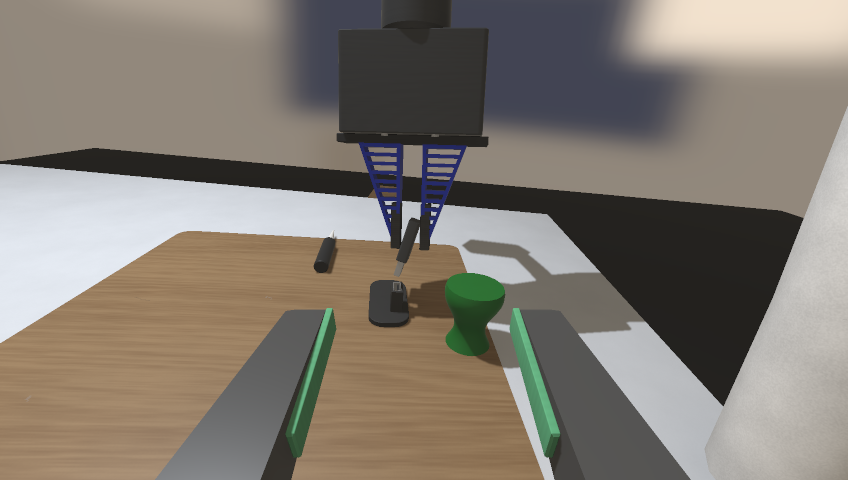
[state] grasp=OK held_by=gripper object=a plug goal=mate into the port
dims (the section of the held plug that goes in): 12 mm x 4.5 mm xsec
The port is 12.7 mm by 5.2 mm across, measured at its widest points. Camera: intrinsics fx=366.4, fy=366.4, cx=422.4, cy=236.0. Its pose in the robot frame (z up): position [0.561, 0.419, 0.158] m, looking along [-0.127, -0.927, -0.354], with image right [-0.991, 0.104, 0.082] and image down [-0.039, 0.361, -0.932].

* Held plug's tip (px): [397, 273]
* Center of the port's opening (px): [397, 286]
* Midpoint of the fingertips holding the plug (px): [410, 248]
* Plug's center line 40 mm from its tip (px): [414, 224]
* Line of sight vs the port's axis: 61.2 degrees
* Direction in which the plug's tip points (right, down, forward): [-0.32, 0.92, 0.22]
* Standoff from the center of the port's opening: 10.1 mm
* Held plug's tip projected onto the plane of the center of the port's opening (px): [396, 285]
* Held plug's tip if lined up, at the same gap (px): [397, 274]
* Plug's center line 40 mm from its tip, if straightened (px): [400, 223]

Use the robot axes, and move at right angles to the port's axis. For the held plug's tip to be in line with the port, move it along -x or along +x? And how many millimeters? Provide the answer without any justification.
-x, 0.2 mm

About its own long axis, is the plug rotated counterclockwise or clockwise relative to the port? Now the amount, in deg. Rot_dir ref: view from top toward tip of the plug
Hard to tell from this view: somewhere between 25.0 degrees clockwise and 5.0 degrees counterclockwise. I'd look again from closer, or from another side.

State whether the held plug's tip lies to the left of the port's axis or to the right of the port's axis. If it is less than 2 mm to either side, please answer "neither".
neither

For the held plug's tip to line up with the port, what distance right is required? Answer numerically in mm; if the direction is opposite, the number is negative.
0.3

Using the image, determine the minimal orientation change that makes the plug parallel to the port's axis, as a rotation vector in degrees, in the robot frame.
[-5, 15, 0]

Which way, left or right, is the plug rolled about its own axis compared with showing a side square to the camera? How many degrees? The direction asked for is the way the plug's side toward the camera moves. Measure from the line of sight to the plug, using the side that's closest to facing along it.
Unclear from this view: probably between 26.0 degrees left and 3.0 degrees right. I'd look again from closer, or from another side.

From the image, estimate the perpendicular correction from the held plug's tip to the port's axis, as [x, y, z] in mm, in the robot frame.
[-0.2, 1.3, 0.0]

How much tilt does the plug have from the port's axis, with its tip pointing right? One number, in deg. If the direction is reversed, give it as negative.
-14.2

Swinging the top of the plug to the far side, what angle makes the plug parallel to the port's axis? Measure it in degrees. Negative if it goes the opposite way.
-6.5

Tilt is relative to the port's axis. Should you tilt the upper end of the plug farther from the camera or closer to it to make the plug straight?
closer
